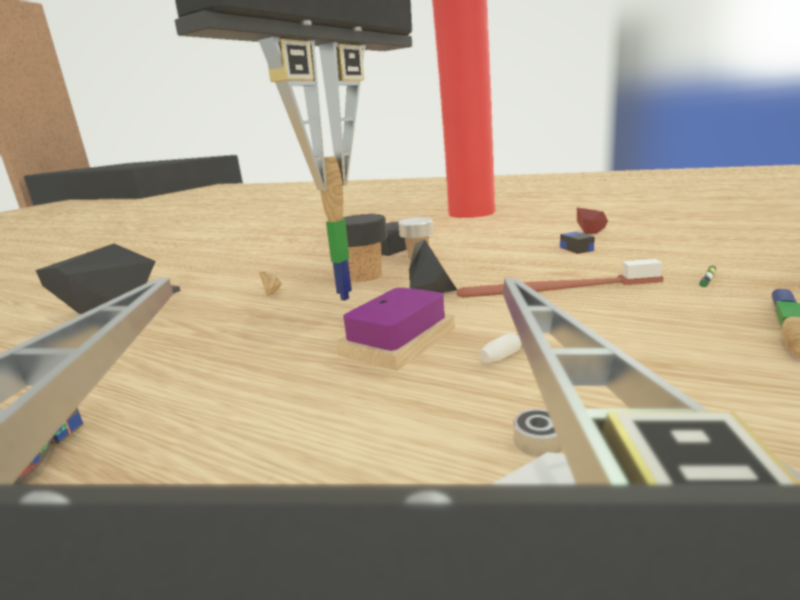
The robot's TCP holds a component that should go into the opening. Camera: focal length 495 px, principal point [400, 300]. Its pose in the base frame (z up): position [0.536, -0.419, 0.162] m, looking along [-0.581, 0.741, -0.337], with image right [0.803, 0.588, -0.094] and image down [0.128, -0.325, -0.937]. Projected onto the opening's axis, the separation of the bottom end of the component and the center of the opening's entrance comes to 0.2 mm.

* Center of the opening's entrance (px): [383, 301]
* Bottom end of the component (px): [345, 299]
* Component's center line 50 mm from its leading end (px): [334, 211]
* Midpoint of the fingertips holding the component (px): [332, 187]
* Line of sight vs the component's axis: 71 degrees
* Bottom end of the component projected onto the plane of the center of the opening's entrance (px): [345, 299]

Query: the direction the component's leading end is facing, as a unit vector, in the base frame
[-0.01, -0.01, -1.00]

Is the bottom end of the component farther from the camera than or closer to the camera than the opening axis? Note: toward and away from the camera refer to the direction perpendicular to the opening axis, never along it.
Farther

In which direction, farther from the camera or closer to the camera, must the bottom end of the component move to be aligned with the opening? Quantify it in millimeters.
Closer, 11.4 mm

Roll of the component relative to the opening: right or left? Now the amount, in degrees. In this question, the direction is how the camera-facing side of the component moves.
Hard to tell from this view: somewhere between 25 degrees left and 36 degrees right. A closer look or another angle would help.

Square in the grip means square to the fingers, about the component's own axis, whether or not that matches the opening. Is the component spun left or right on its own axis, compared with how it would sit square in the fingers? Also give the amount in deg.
Can't tell exactly from this view: probably between 25 degrees left and 36 degrees right. A closer look or another angle would help.

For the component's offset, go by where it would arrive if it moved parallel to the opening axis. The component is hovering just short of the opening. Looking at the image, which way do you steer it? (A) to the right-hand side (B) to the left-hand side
A

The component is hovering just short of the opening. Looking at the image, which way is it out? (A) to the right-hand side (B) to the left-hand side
B

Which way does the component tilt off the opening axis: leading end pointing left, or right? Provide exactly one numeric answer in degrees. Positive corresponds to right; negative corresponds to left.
-1

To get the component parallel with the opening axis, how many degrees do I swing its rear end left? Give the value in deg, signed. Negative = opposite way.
1

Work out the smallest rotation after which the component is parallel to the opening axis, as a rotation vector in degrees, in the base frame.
[1, 0, 0]

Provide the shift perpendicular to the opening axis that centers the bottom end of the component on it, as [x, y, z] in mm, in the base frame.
[23.0, 5.7, 0.0]

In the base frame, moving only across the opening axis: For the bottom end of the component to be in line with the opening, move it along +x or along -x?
+x
